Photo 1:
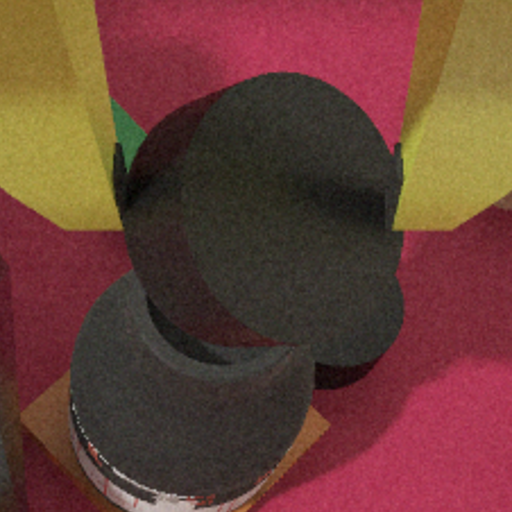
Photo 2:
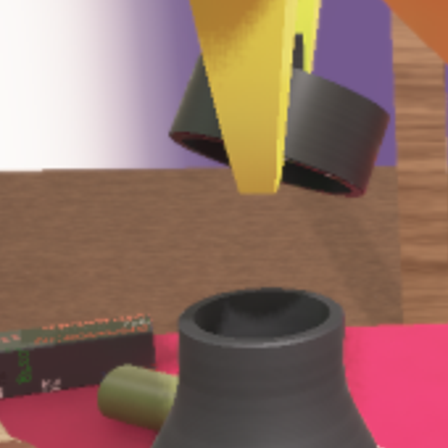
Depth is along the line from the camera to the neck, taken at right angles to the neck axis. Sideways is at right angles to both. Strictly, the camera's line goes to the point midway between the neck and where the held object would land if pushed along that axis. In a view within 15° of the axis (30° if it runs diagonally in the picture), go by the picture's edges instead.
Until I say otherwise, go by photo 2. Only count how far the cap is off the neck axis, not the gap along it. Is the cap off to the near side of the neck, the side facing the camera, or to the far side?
near

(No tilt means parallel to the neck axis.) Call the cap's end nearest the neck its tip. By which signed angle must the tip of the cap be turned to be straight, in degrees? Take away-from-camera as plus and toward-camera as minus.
+24°

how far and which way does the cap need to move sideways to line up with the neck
1.0 mm left

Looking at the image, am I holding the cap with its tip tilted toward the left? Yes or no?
Yes

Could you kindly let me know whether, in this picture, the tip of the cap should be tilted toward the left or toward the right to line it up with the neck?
The tip should be tilted toward the right.

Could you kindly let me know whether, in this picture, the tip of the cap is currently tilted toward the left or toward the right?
The tip is tilted toward the left.
